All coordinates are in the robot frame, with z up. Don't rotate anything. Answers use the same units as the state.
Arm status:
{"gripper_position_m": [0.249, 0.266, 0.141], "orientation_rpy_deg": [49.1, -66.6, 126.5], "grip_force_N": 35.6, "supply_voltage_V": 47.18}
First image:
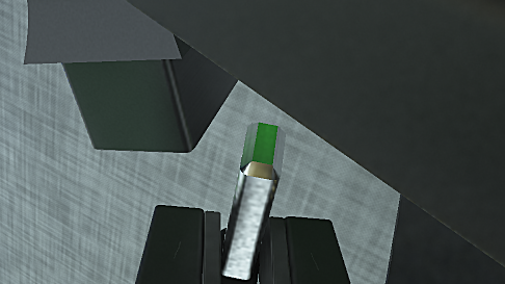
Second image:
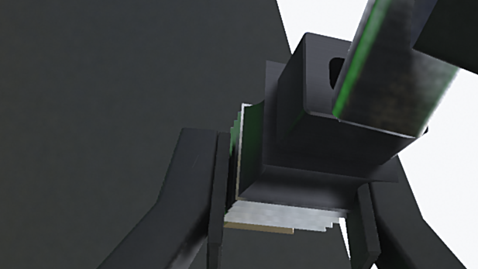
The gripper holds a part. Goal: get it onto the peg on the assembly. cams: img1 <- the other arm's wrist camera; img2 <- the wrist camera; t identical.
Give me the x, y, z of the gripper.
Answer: [0.249, 0.266, 0.141]
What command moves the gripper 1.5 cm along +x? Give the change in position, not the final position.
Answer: [0.015, 0.000, 0.000]
